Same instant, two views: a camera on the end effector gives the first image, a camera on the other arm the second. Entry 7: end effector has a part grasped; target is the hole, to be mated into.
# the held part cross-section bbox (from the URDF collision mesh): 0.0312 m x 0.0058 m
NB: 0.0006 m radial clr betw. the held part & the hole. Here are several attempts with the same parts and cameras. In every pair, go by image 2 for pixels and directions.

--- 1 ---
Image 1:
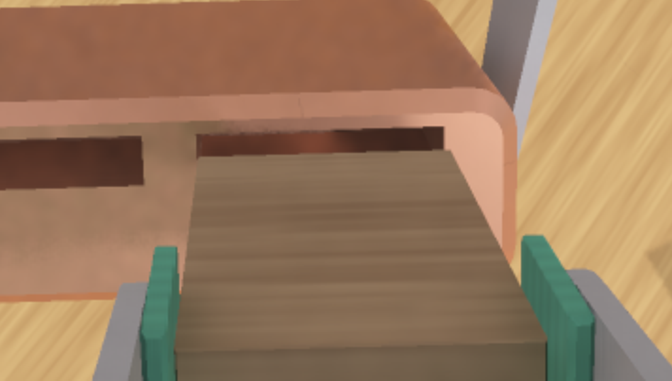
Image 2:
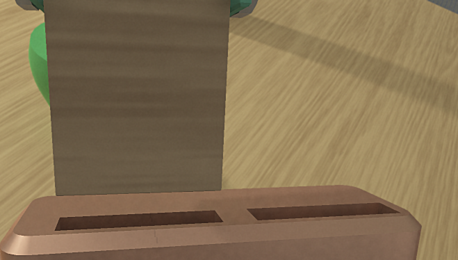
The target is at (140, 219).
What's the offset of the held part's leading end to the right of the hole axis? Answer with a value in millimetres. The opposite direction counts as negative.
0.0
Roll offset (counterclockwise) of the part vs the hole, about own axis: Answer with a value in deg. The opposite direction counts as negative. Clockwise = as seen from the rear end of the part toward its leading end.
0
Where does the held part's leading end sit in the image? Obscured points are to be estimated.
(140, 189)
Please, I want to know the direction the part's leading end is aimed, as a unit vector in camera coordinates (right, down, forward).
[-0.02, 0.97, 0.24]

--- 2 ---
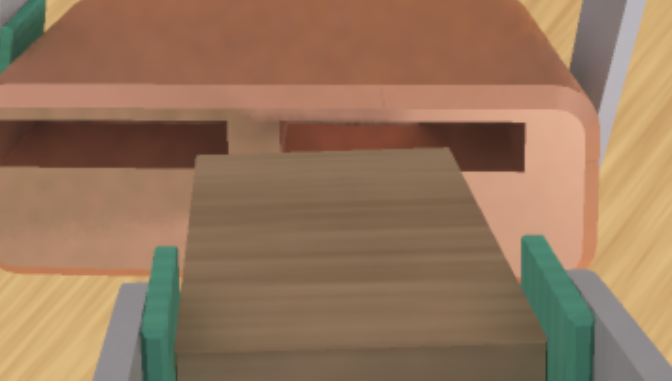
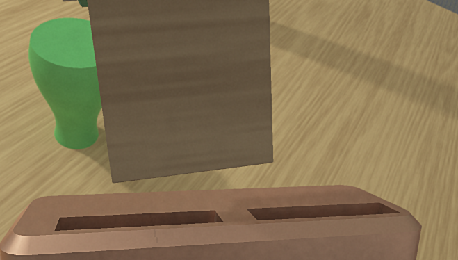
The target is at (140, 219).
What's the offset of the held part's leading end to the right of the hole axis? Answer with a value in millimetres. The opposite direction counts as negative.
+10.2
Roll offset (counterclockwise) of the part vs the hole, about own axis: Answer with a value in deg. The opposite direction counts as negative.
0
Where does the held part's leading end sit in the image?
(192, 169)
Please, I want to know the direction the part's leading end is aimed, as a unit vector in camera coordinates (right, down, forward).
[0.09, 0.97, 0.25]

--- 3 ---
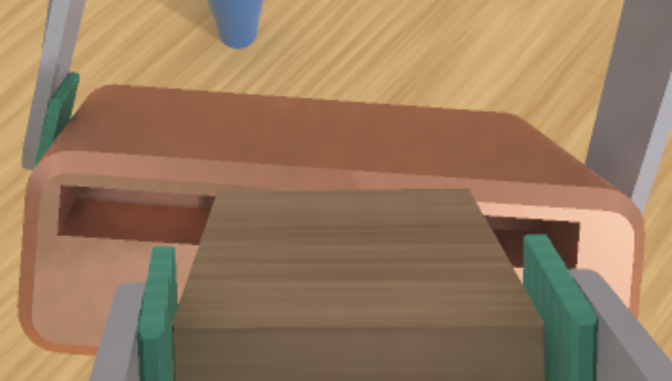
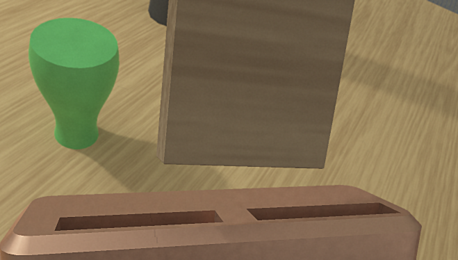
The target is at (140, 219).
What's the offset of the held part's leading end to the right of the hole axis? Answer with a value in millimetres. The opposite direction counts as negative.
+19.2
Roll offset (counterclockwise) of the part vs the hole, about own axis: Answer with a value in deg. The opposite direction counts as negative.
+6
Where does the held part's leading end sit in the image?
(241, 163)
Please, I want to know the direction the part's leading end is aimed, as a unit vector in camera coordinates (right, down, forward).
[-0.09, 0.97, 0.22]

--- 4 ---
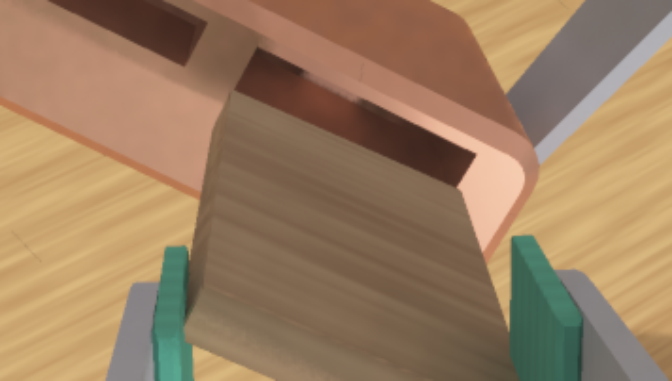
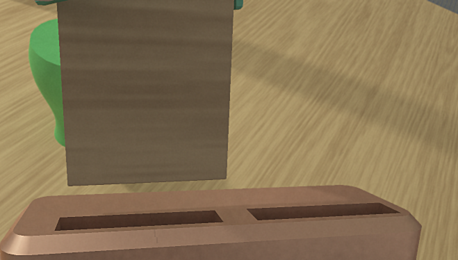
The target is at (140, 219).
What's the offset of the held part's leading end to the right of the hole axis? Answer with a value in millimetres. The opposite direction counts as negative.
+1.6
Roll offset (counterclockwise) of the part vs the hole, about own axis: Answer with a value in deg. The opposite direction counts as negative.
+2
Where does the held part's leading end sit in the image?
(148, 179)
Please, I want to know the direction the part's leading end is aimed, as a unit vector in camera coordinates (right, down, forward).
[-0.01, 0.97, 0.23]

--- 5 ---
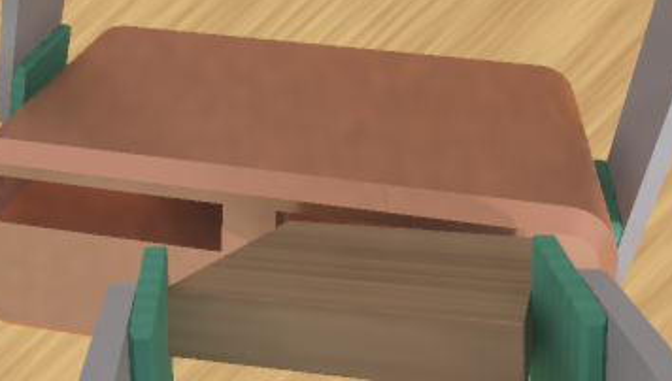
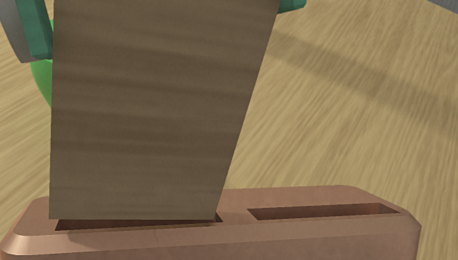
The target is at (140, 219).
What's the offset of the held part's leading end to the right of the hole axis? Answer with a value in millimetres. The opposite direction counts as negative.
-1.3
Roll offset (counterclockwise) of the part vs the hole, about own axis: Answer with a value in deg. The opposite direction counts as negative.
+6
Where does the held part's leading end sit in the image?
(134, 210)
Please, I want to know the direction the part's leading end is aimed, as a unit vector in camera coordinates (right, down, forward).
[-0.19, 0.84, 0.50]

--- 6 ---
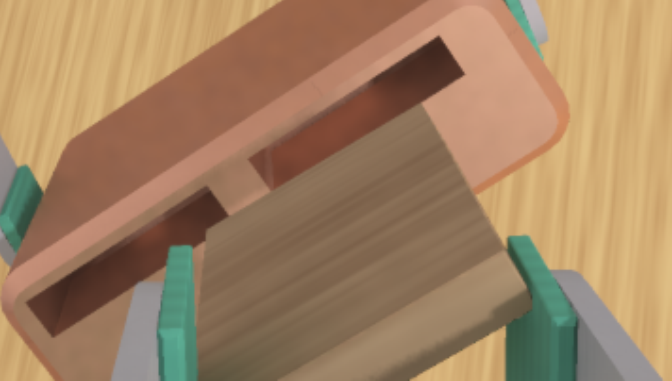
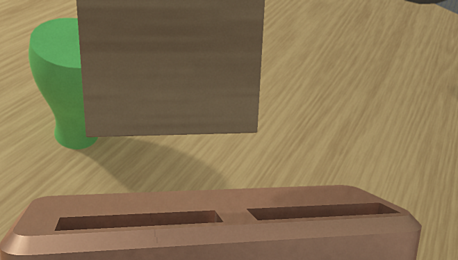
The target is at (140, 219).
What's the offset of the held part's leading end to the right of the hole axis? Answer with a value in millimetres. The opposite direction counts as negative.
+6.1
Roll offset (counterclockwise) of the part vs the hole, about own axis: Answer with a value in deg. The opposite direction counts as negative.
-2
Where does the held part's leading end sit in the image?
(172, 132)
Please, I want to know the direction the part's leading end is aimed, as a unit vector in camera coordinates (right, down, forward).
[0.00, 0.96, 0.28]
